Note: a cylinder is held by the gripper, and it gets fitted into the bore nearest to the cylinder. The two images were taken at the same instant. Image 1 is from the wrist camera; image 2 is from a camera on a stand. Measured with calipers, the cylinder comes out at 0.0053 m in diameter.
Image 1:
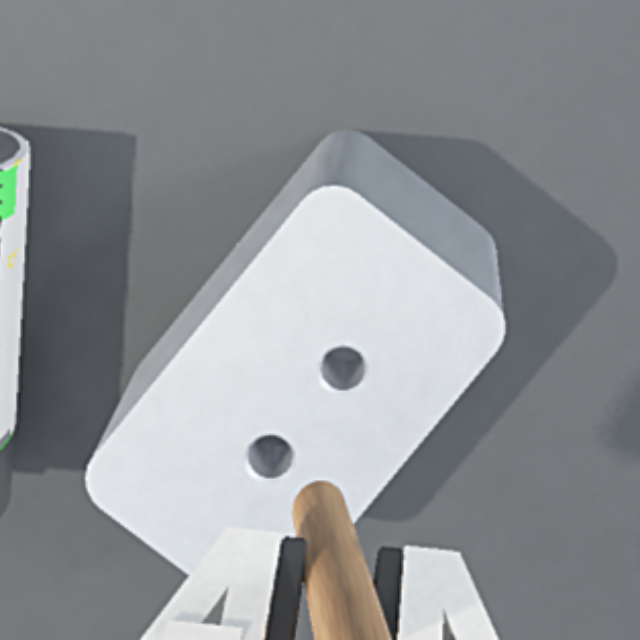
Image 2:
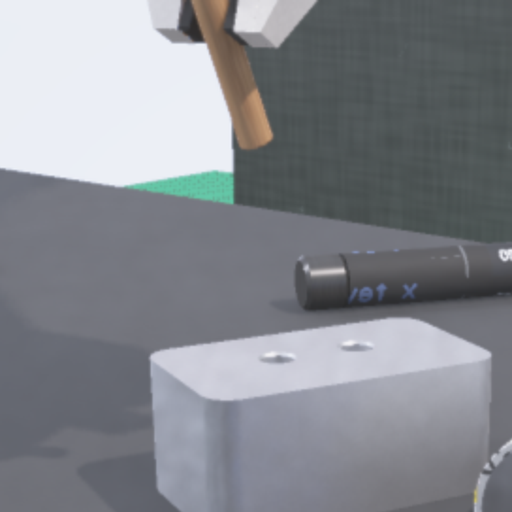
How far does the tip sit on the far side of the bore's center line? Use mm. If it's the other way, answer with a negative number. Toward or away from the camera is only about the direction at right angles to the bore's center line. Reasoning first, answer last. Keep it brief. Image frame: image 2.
Image 2: tip at (256, 143), bore at (277, 357)
Image 1: tip at (318, 508), bore at (342, 370)
Let g be the gap along the axis, d the offset away from image 2's camera, and s the offset to the right in image 2
s ≈ -2.4 mm
In image 2 it looks 33.5 mm out along the axis: 0.96 g + 0.28 d = 33.5
In image 1 it looks 12.6 mm out along the axis: 0.46 g + 0.72 d + 0.52 s = 12.6
Solving: g = 36.0 mm, d = -3.8 mm
Answer: -3.8
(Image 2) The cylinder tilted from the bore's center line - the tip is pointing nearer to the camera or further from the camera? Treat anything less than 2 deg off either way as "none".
further
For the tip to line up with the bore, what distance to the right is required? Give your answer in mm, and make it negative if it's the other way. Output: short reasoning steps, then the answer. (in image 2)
Tip at (256, 143), bore at (277, 357)
Gap along the axis ≈ 36.0 mm
Pushed straight in, it lands at (263, 364)
Its miss has a component of 14.5 px to the left
Scale that way ≈ 6.0 px/mm
Offset = 14.5 / 6.0 = 2.4 mm
Answer: +2.4
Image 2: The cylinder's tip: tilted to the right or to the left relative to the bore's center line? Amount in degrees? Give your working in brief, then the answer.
Tip at (256, 143)
20 mm back along its center line: (216, 18)
If it were straight, that would be at (253, 9)
The difference has a component of 36.9 px to the left
At about 6.66 px/mm, that's 36.9 / 6.66 = 5.5 mm
Its back end leans asin(5.5 / 20) = 16° that way, so its tip points to the right
Answer: 16 deg right
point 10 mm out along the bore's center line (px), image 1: (336, 411)
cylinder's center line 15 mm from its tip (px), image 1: (332, 563)
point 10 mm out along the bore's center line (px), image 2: (276, 299)
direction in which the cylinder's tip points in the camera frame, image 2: [0.26, 0.83, 0.50]
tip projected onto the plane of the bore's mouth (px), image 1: (346, 336)
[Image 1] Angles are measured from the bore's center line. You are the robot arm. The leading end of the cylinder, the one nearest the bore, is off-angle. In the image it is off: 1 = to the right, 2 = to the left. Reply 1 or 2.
2
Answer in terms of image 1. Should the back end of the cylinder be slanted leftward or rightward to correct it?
It should be slanted leftward.
